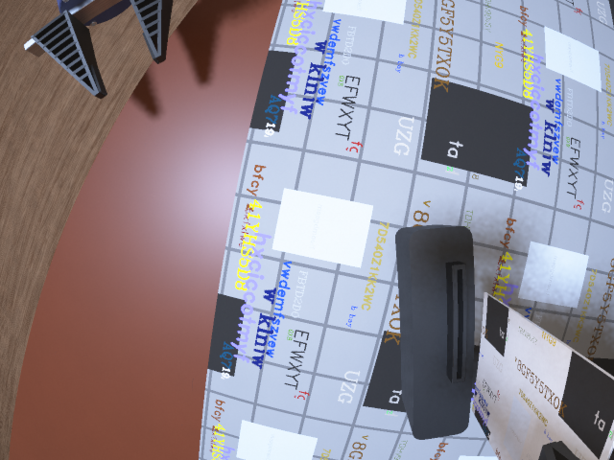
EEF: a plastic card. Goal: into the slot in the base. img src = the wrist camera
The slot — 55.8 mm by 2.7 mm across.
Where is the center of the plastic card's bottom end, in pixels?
(480, 355)
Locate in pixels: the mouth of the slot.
(460, 327)
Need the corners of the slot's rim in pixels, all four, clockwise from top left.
(456, 269), (462, 269), (461, 378), (456, 379)
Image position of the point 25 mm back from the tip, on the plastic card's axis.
(501, 381)
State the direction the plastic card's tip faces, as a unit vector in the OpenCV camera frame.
[0.14, -0.05, 0.99]
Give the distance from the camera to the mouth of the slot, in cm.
17.2 cm
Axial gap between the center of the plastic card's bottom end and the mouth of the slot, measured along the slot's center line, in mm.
25.1 mm
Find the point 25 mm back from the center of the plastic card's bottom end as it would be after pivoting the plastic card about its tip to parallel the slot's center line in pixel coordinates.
(504, 380)
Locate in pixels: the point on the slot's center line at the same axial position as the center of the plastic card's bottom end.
(479, 344)
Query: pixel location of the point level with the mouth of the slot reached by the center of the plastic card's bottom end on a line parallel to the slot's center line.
(461, 336)
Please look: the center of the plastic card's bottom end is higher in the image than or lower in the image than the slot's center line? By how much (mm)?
4.7 mm lower
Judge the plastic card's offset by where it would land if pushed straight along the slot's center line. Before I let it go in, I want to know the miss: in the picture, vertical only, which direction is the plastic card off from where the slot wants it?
Down
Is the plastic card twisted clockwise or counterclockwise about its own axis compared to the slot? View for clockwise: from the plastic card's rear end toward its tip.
clockwise
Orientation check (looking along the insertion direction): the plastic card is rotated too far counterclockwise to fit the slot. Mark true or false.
False
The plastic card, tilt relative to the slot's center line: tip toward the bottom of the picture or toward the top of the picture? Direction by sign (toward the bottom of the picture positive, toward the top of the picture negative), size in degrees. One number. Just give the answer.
-1
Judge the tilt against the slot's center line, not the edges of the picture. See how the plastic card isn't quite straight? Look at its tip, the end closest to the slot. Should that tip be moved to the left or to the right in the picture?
Left
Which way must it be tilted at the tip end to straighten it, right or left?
left
